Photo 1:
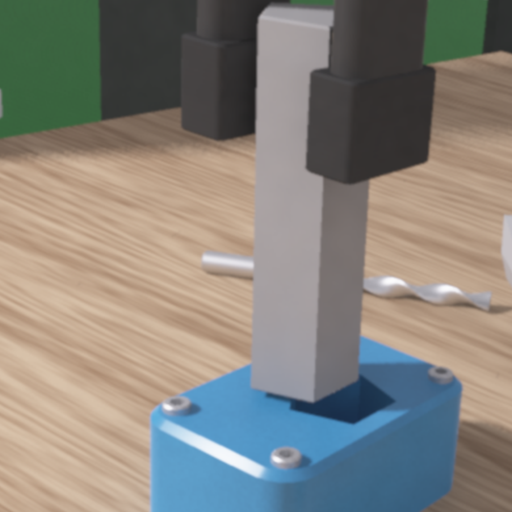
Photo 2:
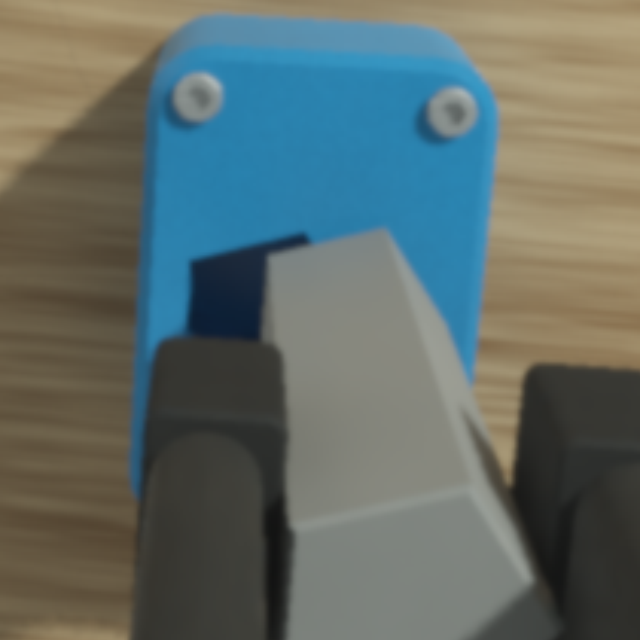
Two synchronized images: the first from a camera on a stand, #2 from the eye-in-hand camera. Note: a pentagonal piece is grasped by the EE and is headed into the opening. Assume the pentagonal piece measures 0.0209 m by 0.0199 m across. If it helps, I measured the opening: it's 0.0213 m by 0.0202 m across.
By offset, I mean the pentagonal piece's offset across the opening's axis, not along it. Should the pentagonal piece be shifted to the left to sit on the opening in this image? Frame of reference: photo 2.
Yes
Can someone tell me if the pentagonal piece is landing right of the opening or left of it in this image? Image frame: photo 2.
It's landing right of it.
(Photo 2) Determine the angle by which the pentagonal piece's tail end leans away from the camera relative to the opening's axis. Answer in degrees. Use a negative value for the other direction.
0
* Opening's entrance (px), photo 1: [339, 397]
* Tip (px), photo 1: [301, 378]
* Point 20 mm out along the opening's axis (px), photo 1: [345, 303]
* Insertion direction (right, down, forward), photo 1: [-0.12, 0.91, 0.39]
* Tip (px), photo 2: [344, 316]
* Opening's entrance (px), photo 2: [266, 321]
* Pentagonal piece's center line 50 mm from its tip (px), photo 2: [383, 499]
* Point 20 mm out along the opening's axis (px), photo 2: [269, 383]
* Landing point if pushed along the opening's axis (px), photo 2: [344, 311]
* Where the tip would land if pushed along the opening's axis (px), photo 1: [301, 385]
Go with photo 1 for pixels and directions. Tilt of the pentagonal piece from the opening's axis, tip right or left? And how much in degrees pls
Right, 1°
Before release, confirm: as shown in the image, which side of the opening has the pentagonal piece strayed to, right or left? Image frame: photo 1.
Left
